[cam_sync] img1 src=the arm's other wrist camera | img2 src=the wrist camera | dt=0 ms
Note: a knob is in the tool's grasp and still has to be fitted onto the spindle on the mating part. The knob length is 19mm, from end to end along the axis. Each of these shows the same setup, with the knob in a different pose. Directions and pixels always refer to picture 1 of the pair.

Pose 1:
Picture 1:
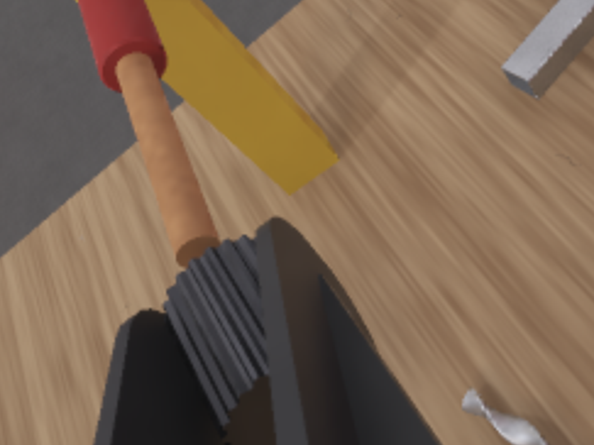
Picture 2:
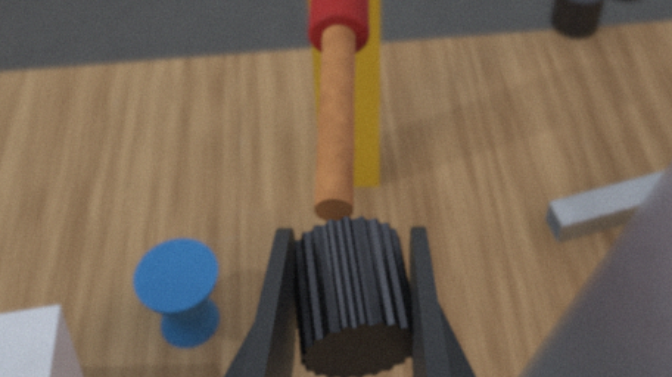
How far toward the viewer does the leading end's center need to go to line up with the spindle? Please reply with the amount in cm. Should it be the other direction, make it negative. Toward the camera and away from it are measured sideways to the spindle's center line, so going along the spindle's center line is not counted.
-0.07

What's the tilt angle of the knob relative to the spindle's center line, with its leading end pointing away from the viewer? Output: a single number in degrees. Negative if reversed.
2

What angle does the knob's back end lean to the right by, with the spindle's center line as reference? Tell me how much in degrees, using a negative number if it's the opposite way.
8

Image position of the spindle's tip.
(199, 252)

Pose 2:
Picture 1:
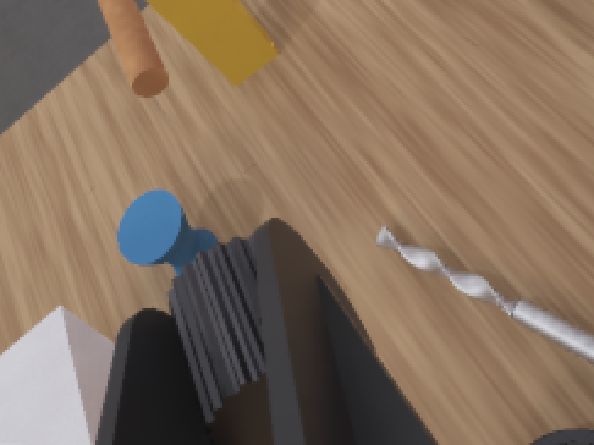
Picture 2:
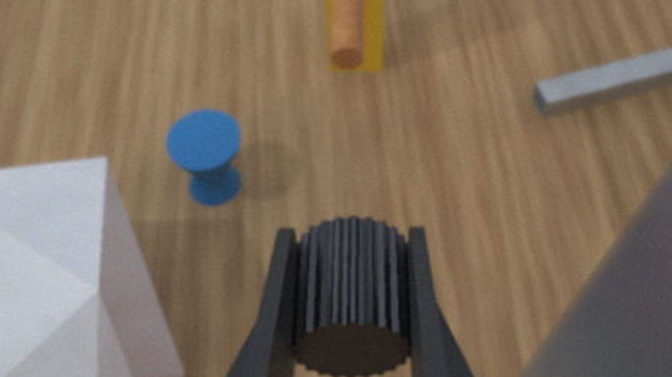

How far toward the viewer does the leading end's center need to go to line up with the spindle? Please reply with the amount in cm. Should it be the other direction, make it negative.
-0.43

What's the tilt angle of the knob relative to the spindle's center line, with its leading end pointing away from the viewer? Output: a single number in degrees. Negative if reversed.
5

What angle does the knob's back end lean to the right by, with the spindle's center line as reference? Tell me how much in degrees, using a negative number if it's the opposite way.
-2

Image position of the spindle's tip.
(150, 83)
